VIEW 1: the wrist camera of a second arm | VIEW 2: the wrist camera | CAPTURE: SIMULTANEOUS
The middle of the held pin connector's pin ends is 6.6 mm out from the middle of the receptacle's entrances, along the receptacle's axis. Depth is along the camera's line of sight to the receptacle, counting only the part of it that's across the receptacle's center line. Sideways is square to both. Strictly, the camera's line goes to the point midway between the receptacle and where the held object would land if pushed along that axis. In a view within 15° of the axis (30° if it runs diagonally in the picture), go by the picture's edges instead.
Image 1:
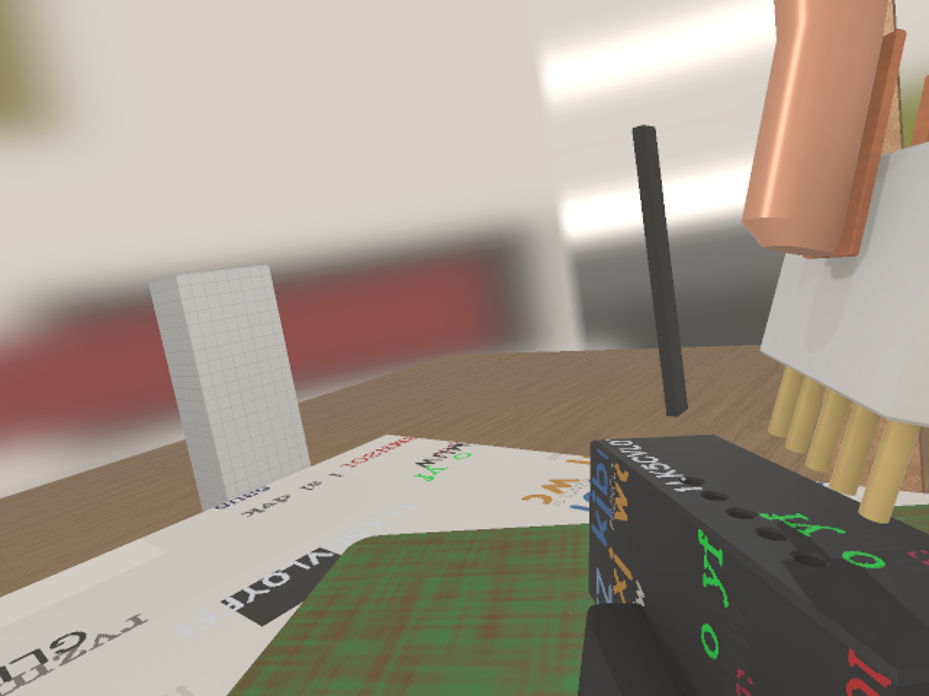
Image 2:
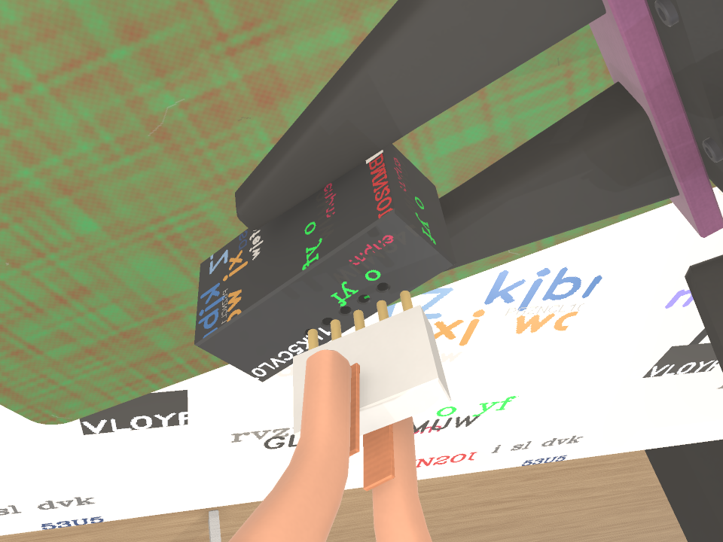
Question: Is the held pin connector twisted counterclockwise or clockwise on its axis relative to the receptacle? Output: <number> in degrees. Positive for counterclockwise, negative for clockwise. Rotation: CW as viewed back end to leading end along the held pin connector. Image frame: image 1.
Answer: -16
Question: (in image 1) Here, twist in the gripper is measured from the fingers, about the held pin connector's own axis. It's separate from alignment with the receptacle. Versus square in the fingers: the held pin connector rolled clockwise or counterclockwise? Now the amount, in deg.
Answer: 16° clockwise
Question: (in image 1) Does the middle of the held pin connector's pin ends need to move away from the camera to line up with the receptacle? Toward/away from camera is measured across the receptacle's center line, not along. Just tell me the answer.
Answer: yes
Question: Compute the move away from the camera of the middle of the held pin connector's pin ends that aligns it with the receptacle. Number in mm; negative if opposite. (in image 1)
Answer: 2
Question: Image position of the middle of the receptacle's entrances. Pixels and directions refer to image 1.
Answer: [741, 513]
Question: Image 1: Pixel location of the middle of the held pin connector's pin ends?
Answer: [816, 468]
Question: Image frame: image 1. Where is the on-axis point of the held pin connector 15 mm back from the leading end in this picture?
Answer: [862, 314]
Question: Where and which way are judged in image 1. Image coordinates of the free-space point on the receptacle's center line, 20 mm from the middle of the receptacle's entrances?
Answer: [749, 324]
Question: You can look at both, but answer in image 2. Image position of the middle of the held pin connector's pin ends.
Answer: [358, 313]
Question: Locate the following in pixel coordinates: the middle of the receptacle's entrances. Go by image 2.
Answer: [345, 311]
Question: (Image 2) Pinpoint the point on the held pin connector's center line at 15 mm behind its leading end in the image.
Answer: [365, 364]
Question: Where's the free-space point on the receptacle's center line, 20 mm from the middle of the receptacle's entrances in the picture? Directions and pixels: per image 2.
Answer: [354, 389]
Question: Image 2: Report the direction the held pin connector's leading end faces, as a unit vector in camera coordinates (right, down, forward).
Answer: [-0.09, -0.57, 0.82]
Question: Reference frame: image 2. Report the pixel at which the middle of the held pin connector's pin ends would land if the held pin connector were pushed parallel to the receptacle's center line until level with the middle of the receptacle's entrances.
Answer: [355, 289]
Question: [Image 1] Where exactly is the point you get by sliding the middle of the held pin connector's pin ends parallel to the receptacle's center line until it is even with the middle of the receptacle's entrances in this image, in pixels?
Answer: [812, 534]
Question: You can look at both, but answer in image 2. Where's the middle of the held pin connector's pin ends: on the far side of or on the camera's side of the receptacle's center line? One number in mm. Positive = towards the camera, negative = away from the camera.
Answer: 6
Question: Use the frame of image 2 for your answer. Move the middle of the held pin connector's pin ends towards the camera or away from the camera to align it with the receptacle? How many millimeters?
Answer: 6 mm away
